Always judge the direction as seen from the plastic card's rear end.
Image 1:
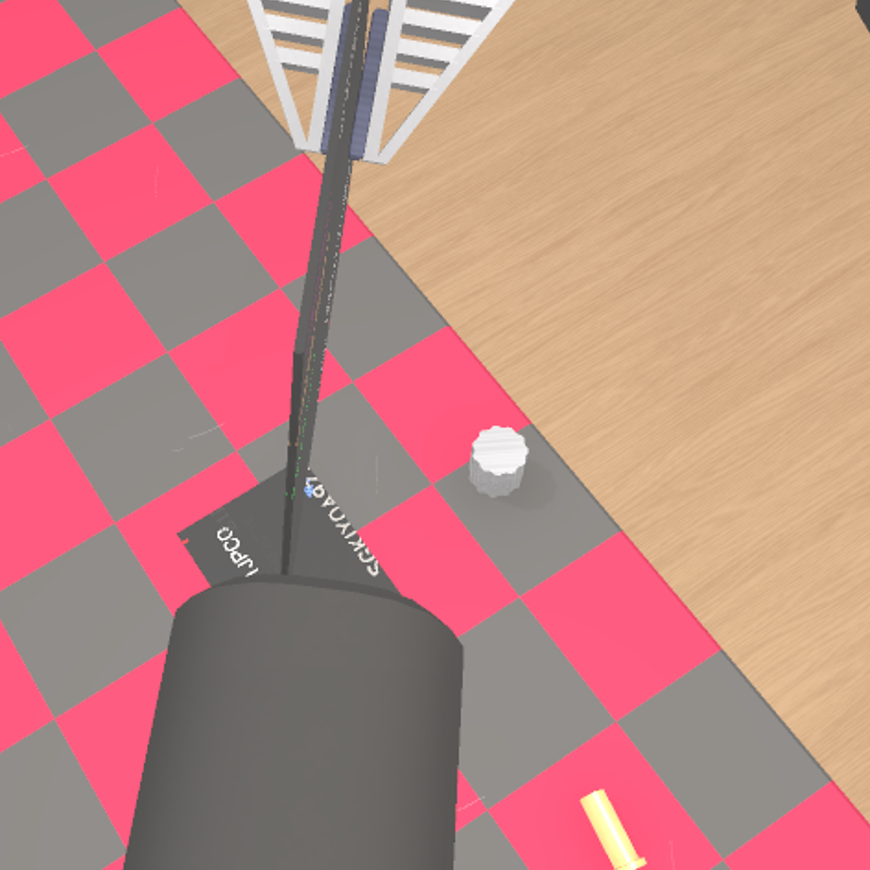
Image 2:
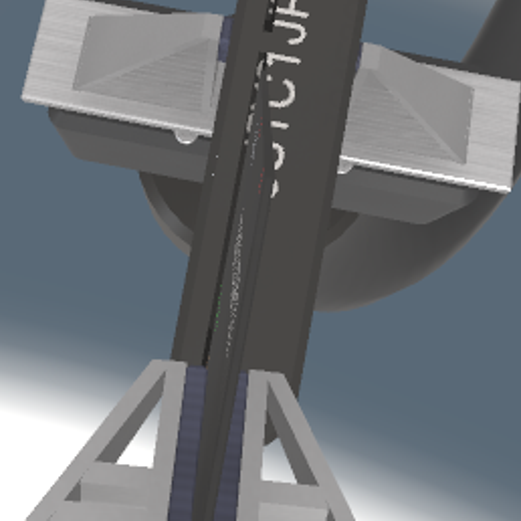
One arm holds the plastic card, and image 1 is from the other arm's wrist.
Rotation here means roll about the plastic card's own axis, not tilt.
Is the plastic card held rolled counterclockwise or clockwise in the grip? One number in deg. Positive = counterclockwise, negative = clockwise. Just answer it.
-4
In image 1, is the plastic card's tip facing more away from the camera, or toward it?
toward
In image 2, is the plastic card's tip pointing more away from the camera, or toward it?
away
